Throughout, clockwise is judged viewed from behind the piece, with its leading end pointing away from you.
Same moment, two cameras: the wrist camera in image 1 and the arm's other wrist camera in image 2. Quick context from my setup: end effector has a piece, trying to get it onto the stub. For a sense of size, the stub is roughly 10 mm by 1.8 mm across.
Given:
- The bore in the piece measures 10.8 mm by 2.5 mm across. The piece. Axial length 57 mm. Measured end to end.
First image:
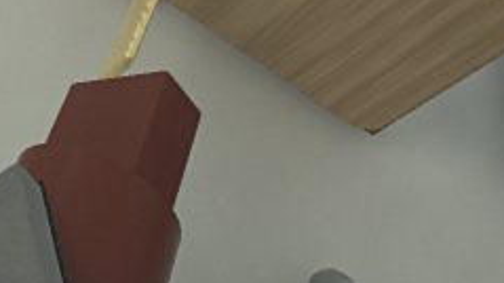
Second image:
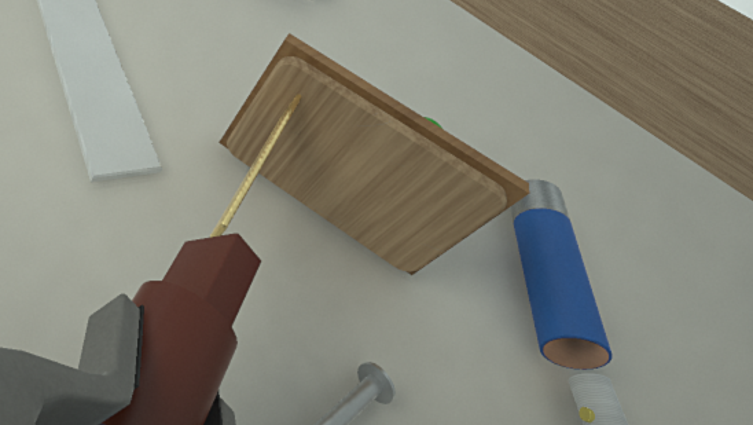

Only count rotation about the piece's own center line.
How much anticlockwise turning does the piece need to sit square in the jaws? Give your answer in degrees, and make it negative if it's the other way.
0
